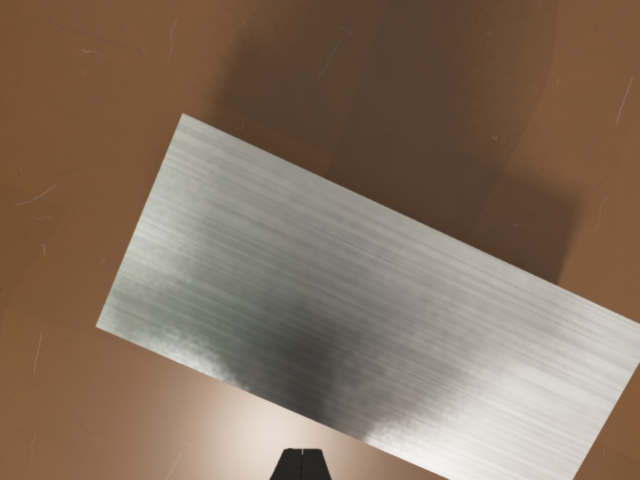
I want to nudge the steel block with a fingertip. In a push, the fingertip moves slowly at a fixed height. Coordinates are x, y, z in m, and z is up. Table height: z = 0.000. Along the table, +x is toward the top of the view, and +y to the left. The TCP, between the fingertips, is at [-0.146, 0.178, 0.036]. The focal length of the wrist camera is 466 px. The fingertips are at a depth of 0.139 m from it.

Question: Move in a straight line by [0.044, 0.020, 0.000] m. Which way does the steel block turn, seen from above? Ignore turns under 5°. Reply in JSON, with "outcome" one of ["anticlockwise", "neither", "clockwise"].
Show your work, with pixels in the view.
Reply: The push goes from [302, 454] to [234, 312].
In the view, it goes mostly up.
The center of mass is at [366, 303]. Projected to the push's height, it's at [370, 312].
The push's line passes left of the center of mass.
Pushing up, left of the center of mass, turns it clockwise.
Answer: {"outcome": "clockwise"}

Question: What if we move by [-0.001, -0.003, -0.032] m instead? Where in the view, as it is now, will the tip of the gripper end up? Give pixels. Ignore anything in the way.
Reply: [314, 405]

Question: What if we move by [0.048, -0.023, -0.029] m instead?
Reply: [371, 275]
